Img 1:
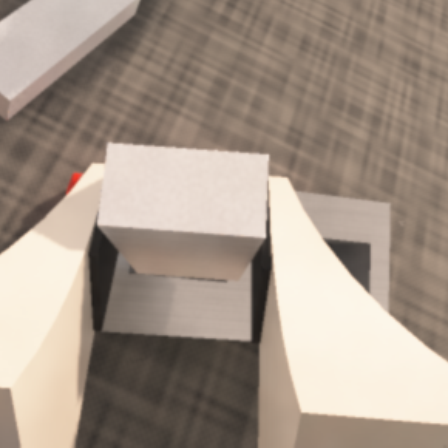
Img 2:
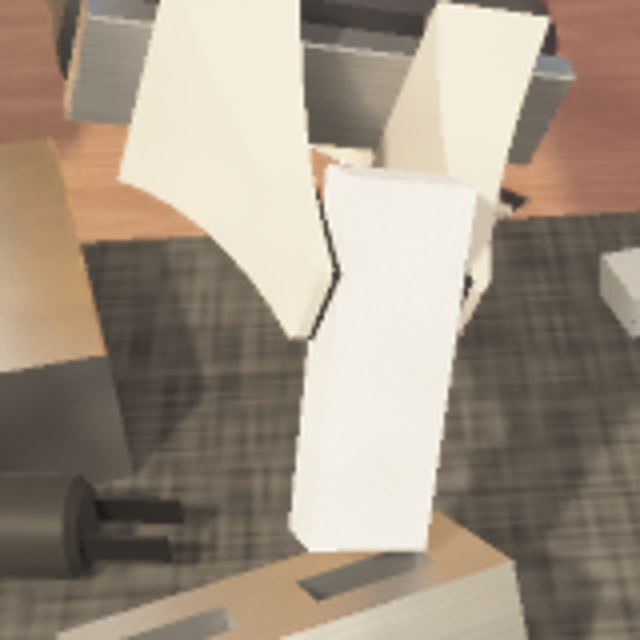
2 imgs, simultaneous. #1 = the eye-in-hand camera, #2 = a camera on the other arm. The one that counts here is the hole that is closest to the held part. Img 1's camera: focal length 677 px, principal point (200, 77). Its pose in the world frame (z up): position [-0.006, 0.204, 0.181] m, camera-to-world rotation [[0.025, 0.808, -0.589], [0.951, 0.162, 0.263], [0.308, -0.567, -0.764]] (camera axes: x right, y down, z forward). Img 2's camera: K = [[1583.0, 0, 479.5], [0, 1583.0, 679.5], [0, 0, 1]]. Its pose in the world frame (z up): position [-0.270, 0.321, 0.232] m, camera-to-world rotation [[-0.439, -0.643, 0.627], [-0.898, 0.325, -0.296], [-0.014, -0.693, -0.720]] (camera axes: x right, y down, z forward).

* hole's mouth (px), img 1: (181, 250)
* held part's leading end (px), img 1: (190, 250)
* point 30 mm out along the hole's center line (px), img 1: (224, 252)
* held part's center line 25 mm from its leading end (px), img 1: (188, 233)
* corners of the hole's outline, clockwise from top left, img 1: (135, 217), (231, 227), (227, 282), (128, 273)
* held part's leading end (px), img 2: (357, 539)
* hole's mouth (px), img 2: (365, 571)
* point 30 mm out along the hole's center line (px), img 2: (329, 415)
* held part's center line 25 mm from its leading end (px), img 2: (373, 405)
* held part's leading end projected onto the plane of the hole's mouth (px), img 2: (364, 571)
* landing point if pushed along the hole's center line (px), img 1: (182, 250)
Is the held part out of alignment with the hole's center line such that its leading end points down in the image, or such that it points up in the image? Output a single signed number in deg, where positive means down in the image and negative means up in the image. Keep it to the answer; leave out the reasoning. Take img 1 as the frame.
7
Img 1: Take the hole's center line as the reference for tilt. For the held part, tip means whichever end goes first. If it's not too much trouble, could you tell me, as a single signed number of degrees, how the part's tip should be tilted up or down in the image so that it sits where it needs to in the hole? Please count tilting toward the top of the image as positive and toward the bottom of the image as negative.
+7°
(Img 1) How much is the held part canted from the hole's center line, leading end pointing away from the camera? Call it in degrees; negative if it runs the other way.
17
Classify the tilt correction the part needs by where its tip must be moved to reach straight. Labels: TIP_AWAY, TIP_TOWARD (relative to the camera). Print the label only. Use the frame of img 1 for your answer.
TIP_TOWARD
